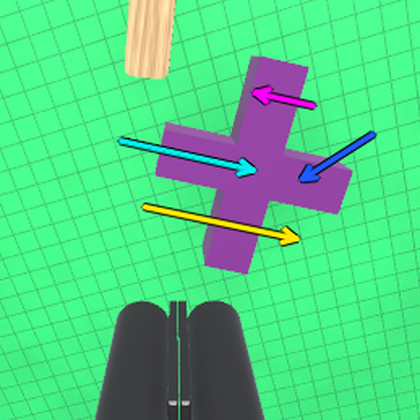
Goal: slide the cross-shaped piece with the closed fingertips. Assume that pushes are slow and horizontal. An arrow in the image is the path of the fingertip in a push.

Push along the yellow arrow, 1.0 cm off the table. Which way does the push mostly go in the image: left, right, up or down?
right

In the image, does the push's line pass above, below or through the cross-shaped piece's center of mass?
Below it

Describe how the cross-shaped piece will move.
It slides, and turns counterclockwise by about 55° (seen from above).
